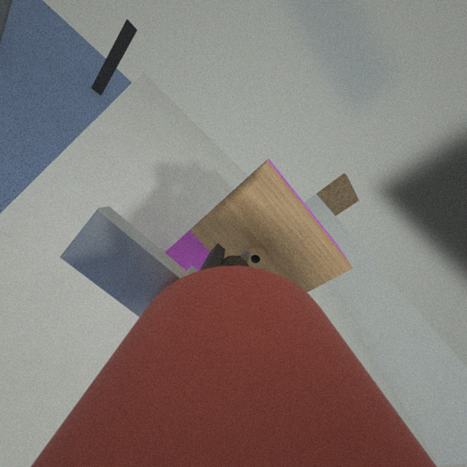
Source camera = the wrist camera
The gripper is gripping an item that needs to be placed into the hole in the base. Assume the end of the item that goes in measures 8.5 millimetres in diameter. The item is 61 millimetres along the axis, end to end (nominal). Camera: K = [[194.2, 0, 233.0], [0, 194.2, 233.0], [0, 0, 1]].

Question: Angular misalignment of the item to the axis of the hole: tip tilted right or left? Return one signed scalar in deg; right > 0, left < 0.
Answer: 8
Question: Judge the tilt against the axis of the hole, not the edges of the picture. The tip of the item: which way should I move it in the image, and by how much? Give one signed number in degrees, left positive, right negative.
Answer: 8°
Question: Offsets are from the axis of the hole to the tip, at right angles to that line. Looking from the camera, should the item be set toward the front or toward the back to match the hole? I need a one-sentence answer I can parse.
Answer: It should be set toward the back.
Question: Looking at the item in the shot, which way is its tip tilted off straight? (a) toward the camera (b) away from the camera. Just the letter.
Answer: b
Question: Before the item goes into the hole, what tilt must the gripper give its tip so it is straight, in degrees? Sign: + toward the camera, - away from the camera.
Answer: +6°
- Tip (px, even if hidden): [246, 254]
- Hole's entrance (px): [255, 259]
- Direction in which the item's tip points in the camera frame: [0.30, -0.23, 0.93]
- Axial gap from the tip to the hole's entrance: 0.0079 m
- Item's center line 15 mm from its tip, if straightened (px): [243, 263]
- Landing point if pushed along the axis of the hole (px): [247, 250]
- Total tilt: 10°
